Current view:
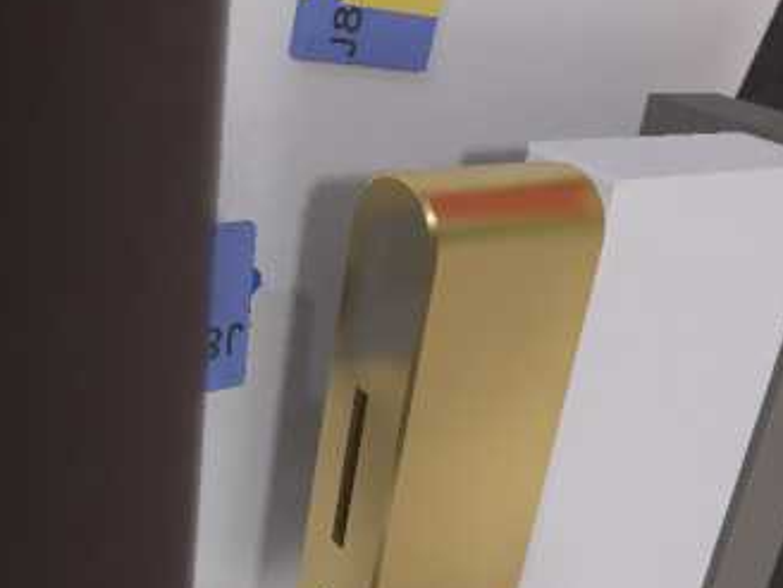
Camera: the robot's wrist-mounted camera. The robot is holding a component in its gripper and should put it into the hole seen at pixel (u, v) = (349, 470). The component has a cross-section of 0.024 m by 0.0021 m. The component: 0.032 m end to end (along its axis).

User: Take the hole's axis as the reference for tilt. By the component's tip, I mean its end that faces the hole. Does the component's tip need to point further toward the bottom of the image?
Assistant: Yes
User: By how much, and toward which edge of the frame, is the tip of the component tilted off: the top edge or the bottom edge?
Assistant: 2° toward the top edge
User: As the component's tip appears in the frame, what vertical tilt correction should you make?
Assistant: Tip tilted down
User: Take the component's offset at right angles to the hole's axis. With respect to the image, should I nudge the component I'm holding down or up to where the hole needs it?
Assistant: down
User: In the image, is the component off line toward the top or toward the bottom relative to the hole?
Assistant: Toward the top
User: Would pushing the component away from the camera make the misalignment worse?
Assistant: Yes
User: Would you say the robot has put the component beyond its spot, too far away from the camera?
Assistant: Yes
